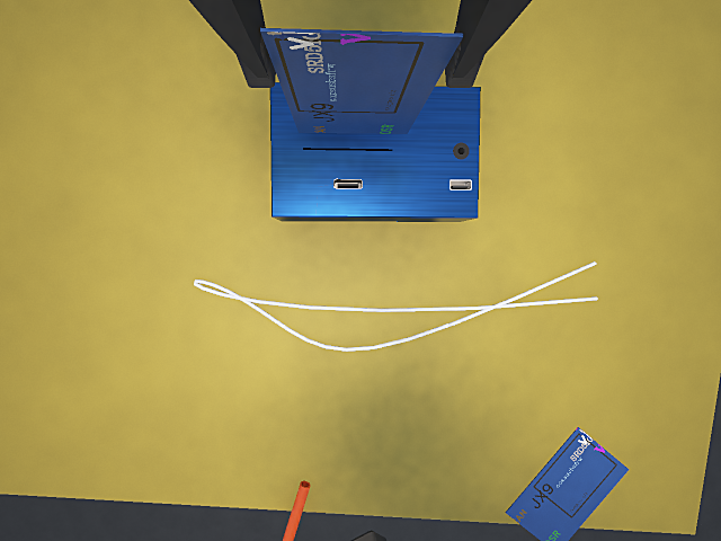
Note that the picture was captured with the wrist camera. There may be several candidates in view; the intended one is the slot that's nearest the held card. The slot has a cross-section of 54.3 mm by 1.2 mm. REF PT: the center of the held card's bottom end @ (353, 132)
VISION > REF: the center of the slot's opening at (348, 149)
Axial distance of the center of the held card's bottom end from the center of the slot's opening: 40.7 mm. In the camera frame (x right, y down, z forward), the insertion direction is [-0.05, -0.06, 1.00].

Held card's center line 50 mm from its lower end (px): (357, 89)
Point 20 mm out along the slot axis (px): (348, 139)
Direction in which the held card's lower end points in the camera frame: [-0.05, -0.06, 1.00]
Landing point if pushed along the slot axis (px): (351, 153)

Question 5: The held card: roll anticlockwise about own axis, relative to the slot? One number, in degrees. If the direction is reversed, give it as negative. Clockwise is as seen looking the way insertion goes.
0

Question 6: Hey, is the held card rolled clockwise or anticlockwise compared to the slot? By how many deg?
0°

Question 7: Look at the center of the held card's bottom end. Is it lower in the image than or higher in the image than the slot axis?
Lower

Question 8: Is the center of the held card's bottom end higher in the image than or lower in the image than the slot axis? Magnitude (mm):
Lower, 2 mm

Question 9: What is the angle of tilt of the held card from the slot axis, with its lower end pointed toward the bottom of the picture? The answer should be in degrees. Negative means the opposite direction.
0

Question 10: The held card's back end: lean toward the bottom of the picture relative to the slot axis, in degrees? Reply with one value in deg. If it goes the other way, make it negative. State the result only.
0
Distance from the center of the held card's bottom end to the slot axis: 3 mm
